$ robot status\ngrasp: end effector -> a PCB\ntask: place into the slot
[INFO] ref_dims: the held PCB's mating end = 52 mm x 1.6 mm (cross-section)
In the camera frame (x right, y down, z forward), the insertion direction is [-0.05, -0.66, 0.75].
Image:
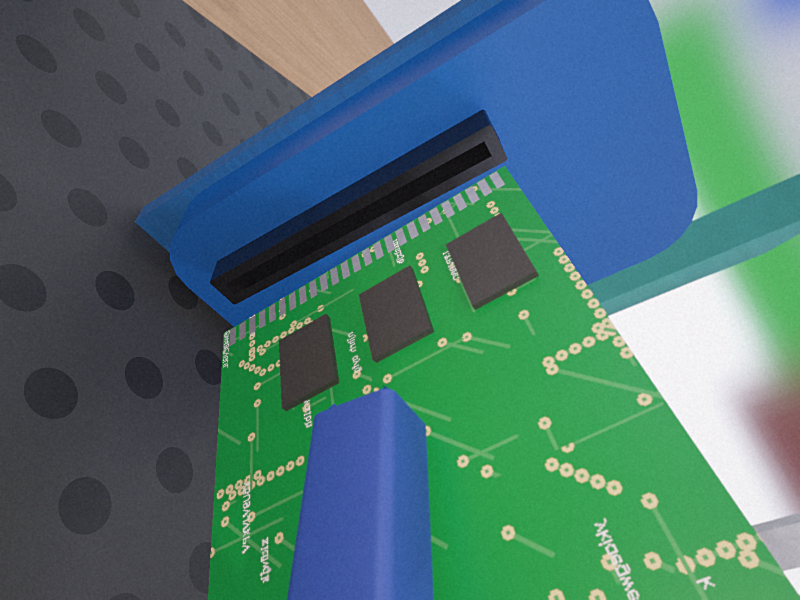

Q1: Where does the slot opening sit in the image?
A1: (347, 225)
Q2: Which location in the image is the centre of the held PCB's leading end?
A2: (357, 257)
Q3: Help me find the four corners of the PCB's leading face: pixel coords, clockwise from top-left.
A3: (226, 330), (500, 167), (504, 175), (233, 335)
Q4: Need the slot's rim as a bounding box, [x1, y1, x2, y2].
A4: [224, 141, 491, 294]
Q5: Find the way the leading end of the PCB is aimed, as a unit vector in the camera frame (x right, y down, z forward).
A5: [-0.20, -0.68, 0.71]
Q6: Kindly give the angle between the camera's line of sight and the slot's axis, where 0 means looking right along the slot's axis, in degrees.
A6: 34
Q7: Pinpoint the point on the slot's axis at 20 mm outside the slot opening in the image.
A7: (343, 302)
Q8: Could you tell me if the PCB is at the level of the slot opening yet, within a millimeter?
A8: No
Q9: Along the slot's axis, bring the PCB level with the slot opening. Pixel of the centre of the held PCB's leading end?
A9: (357, 220)
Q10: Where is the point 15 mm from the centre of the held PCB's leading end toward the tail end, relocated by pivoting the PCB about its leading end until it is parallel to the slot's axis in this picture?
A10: (355, 324)
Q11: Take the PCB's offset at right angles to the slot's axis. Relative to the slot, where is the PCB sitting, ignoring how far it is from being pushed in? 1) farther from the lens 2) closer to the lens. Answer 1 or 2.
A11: 2
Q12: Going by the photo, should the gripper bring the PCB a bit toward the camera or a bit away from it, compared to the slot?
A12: A bit away from the camera, 1 mm.
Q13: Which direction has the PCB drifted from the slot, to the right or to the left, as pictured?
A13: It has drifted to the right.
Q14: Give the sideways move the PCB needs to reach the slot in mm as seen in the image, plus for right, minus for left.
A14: -2 mm
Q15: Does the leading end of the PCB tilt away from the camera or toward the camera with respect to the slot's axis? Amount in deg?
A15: 1° toward
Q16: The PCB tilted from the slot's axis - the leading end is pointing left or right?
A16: Left
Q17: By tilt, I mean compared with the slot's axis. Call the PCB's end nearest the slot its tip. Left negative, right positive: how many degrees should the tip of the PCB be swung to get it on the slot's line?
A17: 9°
